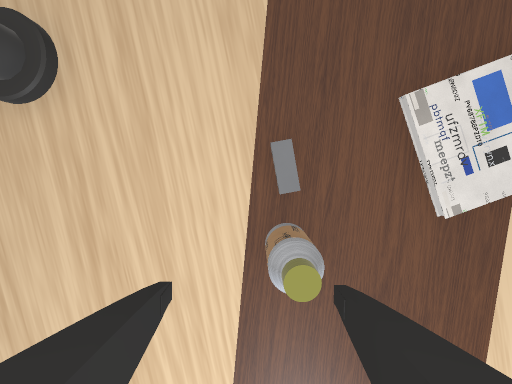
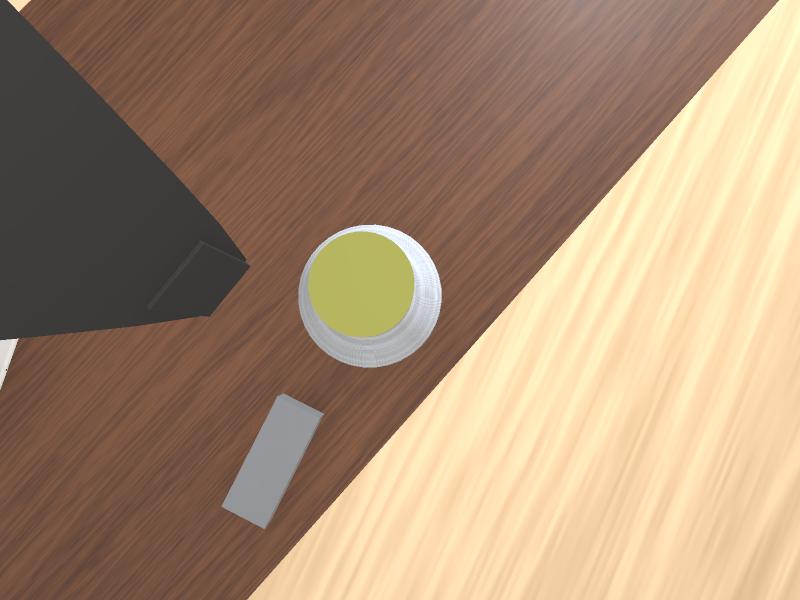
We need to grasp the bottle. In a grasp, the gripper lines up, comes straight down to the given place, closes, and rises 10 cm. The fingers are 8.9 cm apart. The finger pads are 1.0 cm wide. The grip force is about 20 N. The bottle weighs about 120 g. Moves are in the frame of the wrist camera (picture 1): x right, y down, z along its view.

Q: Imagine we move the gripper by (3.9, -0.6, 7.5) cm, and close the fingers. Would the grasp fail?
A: Yes
